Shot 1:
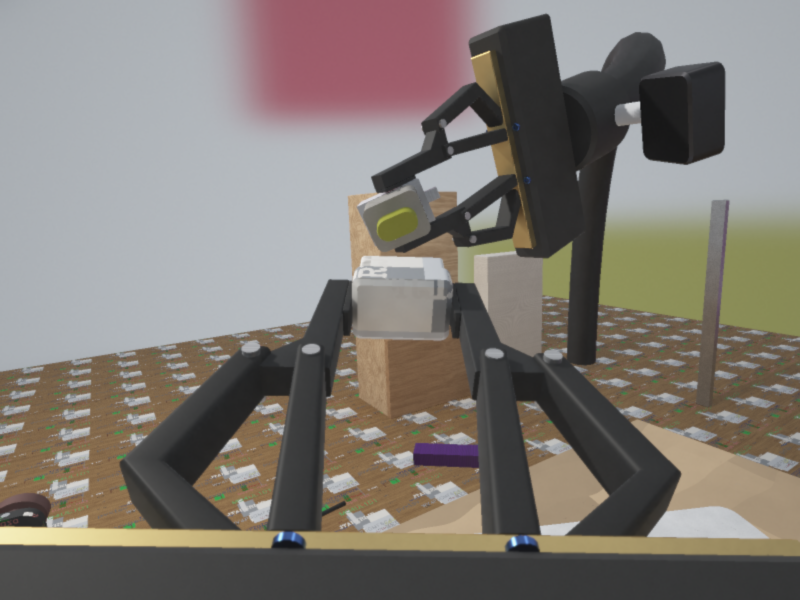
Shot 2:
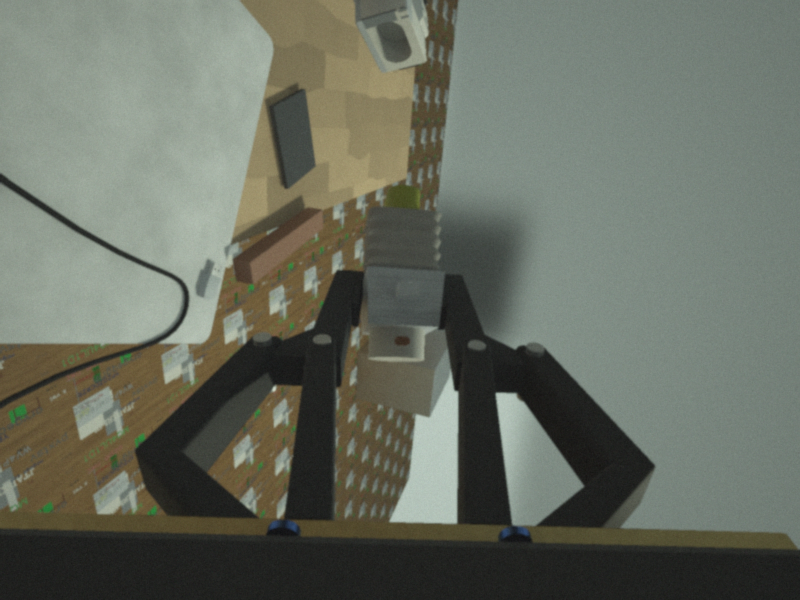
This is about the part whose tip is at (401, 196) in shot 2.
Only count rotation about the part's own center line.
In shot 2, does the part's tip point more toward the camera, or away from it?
Away
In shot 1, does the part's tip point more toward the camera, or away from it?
Toward
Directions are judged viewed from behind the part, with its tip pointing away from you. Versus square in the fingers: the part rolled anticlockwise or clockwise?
Clockwise
